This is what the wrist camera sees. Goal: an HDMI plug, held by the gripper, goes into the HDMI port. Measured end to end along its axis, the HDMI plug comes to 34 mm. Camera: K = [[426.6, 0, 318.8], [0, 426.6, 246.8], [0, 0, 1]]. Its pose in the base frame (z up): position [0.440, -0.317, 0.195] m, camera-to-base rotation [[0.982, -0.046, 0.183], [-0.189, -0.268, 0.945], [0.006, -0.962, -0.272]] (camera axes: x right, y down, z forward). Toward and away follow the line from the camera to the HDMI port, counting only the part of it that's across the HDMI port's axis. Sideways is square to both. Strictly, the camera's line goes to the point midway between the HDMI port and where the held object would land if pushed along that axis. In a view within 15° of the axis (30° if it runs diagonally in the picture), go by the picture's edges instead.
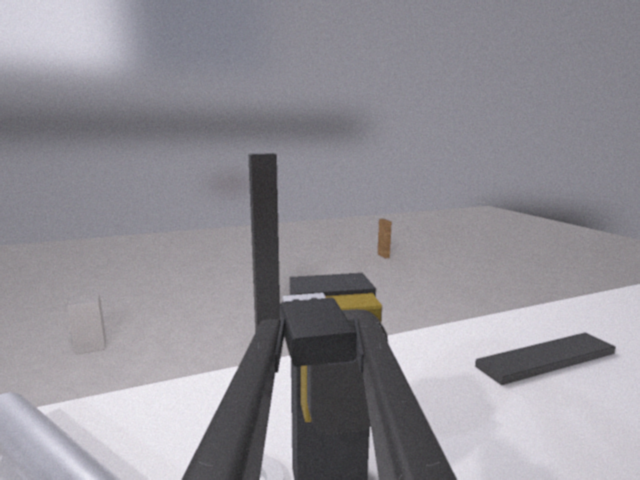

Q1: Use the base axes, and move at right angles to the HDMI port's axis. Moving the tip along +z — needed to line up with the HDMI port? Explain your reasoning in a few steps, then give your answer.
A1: Move right ≈ 5.0 mm, along [0.93, 0.00, 0.37]
Move to the far side ≈ 40.9 mm, along [0.37, 0.00, -0.93]
z: 5.0 × 0.37 + 40.9 × -0.93 = -36.2 mm
Answer: no
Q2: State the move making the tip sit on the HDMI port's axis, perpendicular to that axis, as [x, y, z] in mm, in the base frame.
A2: [19.9, 0.0, -36.1]
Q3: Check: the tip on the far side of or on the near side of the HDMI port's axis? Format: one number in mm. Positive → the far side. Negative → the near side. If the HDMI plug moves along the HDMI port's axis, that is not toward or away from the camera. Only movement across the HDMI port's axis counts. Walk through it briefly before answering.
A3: Tip at (302, 300), HDMI port at (342, 356)
Gap along the axis ≈ 21.2 mm
Pushed straight in, it lands at (294, 279)
Its miss has a component of 89.8 px to the near side
Scale that way ≈ 2.19 px/mm
Offset = 89.8 / 2.19 = 41.0 mm
Answer: -41.0
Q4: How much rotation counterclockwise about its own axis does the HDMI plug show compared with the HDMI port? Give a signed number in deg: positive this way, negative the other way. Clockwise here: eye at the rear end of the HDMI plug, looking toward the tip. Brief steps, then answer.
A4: Across its tip, its midline runs from (282, 302) to (322, 298)
Matched to the HDMI port, that would run from (282, 302) to (322, 298)
So it's rolled about 0°
Answer: 0
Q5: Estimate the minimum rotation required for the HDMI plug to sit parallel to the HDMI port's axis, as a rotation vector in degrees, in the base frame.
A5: [0, 0, -1]
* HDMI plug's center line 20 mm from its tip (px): (314, 325)
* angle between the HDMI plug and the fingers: 12°
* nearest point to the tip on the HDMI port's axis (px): (355, 385)
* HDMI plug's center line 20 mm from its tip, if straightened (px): (312, 326)
